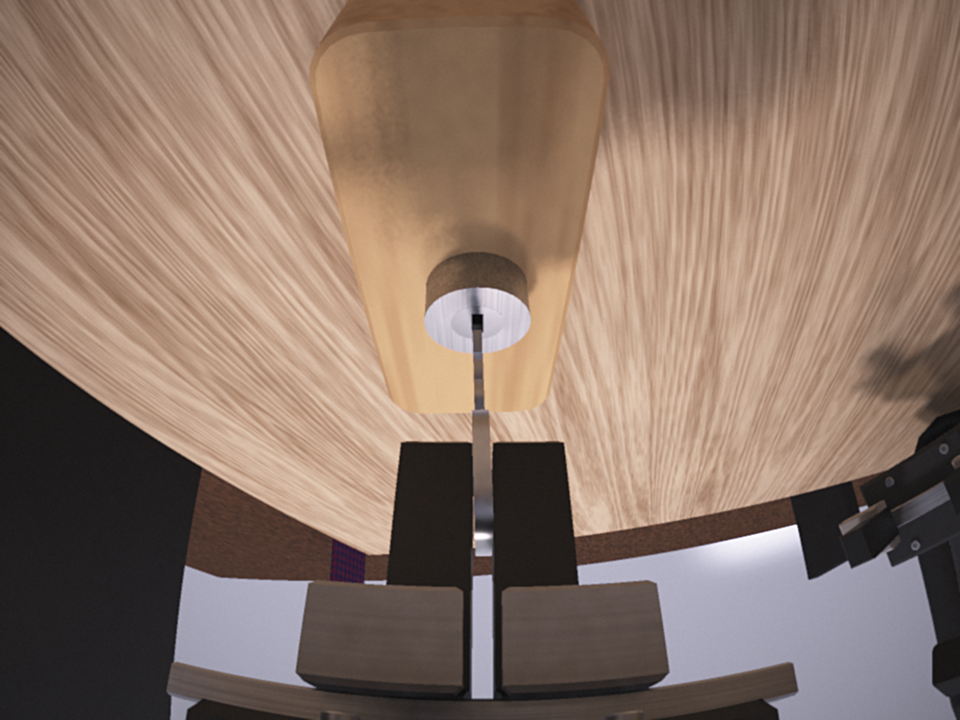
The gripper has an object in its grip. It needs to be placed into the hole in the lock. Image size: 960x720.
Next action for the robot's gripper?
It's lined up and straight, so slide it straight in.
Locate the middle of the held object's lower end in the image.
[476, 326]
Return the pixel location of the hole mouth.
[477, 323]
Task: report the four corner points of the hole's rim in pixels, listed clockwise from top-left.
[471, 313], [483, 313], [483, 332], [471, 332]
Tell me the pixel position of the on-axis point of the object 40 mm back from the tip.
[482, 497]
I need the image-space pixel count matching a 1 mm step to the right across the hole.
4.4
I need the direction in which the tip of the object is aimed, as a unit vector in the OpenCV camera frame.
[-0.03, -0.83, 0.56]
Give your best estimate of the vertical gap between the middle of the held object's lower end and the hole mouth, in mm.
1.2 mm
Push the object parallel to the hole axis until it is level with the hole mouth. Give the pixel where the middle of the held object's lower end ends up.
[476, 322]
